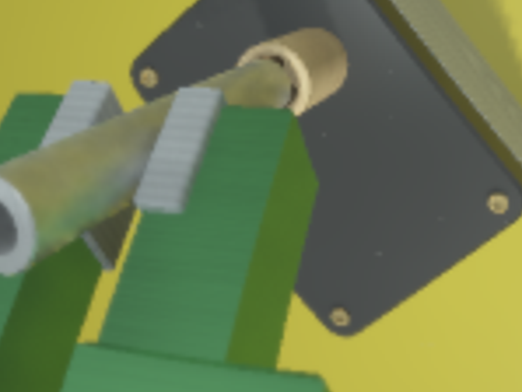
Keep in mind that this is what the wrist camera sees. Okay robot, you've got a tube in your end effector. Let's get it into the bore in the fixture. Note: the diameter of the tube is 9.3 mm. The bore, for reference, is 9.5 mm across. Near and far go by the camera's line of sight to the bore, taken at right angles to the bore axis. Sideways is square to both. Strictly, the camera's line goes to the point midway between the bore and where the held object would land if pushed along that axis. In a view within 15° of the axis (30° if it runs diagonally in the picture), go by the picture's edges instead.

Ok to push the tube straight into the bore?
Yes. It's lined up and straight, so push it straight in.

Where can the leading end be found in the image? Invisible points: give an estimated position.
(264, 87)

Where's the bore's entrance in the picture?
(270, 84)

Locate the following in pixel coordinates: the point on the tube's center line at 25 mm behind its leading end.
(201, 119)

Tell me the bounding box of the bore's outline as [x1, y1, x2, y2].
[244, 55, 297, 112]

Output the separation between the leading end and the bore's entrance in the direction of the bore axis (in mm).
3

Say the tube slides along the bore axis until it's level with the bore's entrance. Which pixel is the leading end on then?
(270, 84)

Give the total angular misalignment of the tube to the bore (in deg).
0
